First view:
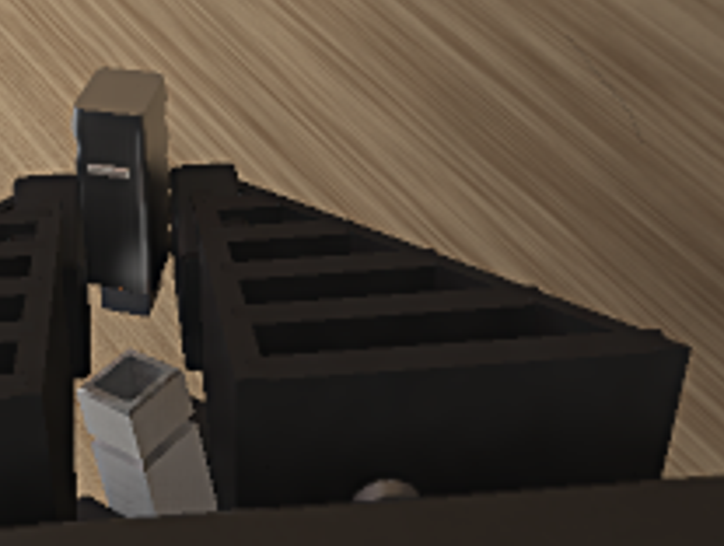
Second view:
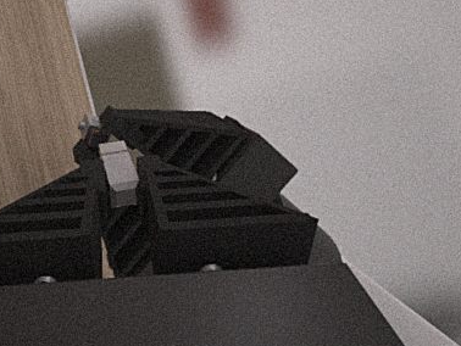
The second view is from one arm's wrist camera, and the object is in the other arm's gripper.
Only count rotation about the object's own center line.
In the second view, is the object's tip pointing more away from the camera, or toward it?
Toward
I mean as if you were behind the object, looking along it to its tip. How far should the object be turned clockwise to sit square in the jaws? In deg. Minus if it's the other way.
-19
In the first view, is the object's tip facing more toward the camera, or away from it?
Away
